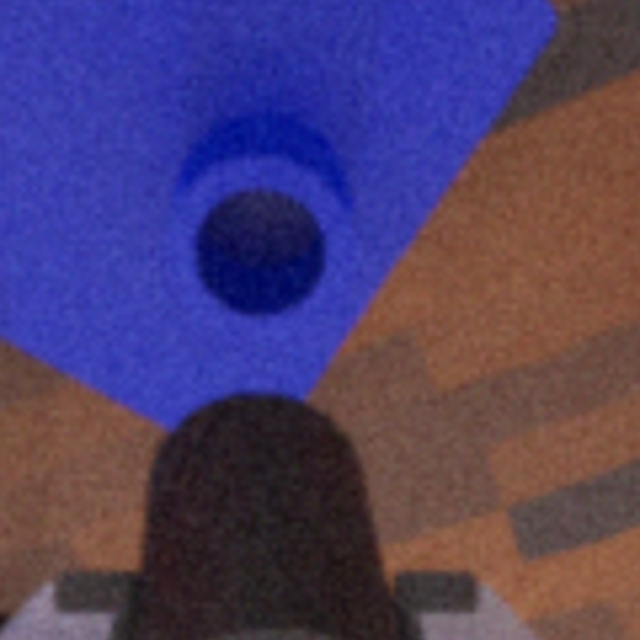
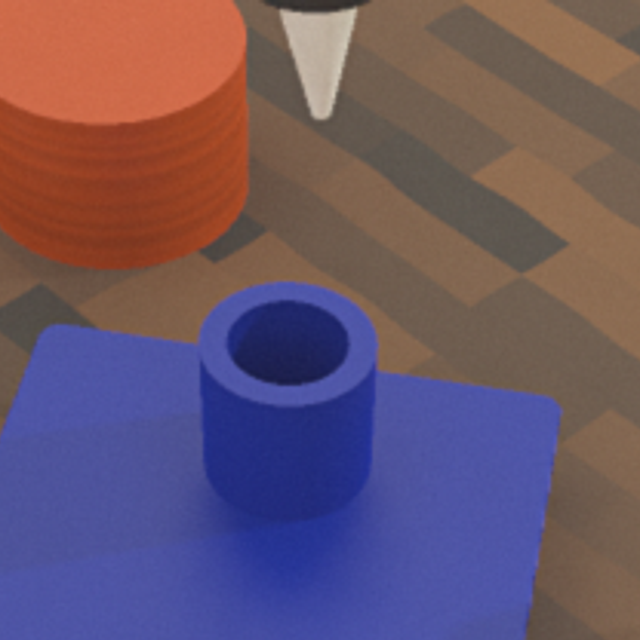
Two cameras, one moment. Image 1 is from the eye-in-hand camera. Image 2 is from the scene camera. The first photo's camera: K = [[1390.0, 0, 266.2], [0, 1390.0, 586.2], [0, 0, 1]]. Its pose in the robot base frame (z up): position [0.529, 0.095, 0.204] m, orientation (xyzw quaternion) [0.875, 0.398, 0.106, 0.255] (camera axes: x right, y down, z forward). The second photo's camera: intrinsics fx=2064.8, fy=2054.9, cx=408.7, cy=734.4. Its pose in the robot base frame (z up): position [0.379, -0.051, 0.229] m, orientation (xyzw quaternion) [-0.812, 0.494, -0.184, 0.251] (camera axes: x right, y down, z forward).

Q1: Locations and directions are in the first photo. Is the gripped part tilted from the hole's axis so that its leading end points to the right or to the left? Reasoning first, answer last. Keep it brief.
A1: Leading end at (250, 405)
30 mm back along its center line: (259, 535)
If it were straight, that would be at (241, 543)
The difference has a component of 16.6 px to the right
At about 10.9 px/mm, that's 16.6 / 10.9 = 1.5 mm
Its back end leans asin(1.5 / 30) = 3° that way, so its leading end points to the left
Answer: left

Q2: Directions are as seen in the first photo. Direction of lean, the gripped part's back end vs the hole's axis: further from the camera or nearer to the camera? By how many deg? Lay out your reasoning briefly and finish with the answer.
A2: Leading end at (250, 405)
30 mm back along its center line: (259, 535)
If it were straight, that would be at (241, 543)
The difference has a component of 8.1 px nearer to the camera
At about 9.43 px/mm, that's 8.1 / 9.43 = 0.9 mm
Its back end leans asin(0.9 / 30) = 2° that way, so its leading end points further from the camera
Answer: 2° nearer

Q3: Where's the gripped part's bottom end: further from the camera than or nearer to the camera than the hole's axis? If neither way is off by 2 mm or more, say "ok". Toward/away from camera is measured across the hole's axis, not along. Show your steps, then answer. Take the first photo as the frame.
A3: The first photo: leading end at (250, 405), hole at (259, 254)
The second photo: leading end at (321, 113), hole at (288, 342)
Let g be the gap along the axis, d the offset away from the first photo's camera, and s the offset to the right in the first photo
s ≈ 0.0 mm
In the first photo it looks 16.3 mm out along the axis: 0.32 g + 0.95 d = 16.3
In the second photo it looks 28.9 mm out along the axis: 0.73 g + 0.2 d + 0.65 s = 28.9
Solving: g = 38.4 mm, d = 4.2 mm
Answer: further
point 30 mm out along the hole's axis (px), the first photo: (254, 340)
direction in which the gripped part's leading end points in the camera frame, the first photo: [-0.04, -0.51, 0.86]
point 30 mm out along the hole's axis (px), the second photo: (289, 171)
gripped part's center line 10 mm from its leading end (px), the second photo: (319, 44)
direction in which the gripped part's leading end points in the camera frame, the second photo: [-0.01, 0.62, 0.78]
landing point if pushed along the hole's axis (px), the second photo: (316, 336)
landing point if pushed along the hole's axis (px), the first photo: (258, 285)
